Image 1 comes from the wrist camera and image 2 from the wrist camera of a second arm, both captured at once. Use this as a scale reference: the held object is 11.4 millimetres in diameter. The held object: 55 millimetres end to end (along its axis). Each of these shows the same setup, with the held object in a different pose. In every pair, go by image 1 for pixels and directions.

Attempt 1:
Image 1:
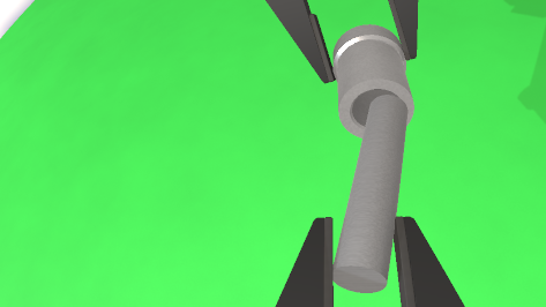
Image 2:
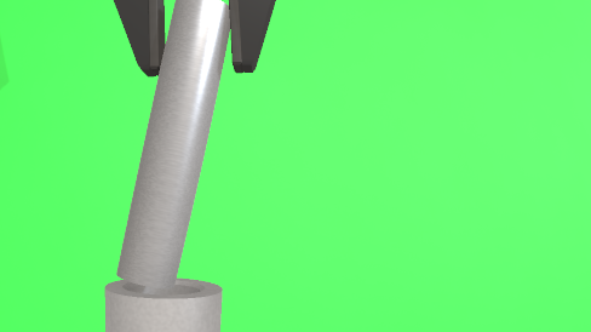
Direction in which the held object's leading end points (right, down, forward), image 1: [0.20, -0.67, 0.71]

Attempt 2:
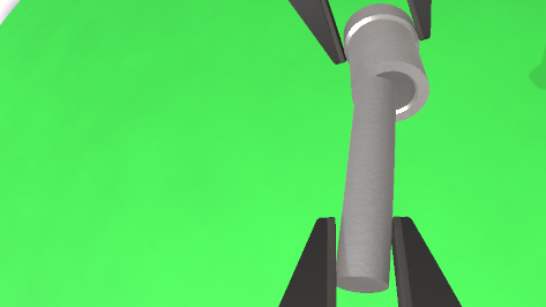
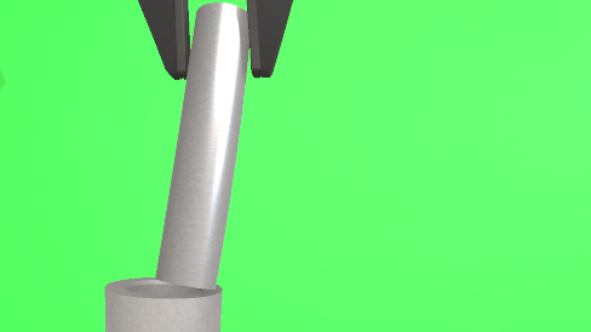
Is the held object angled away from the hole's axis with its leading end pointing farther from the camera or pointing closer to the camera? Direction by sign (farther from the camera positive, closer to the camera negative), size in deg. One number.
-6
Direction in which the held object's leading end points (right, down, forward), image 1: [0.11, -0.80, 0.59]

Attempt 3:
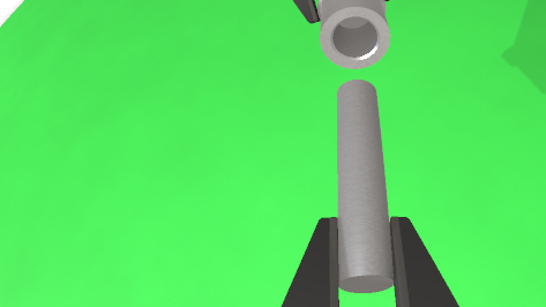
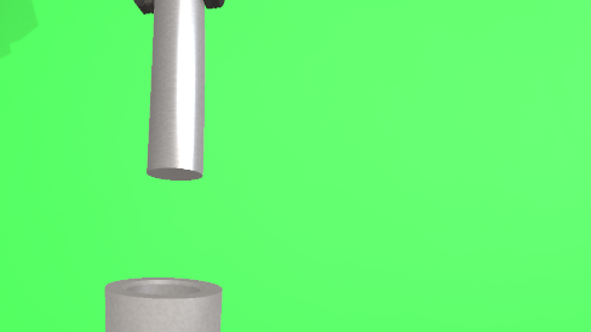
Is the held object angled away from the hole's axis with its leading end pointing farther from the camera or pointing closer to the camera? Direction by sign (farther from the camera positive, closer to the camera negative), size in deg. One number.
-8
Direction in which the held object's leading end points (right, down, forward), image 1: [0.00, -0.78, 0.63]
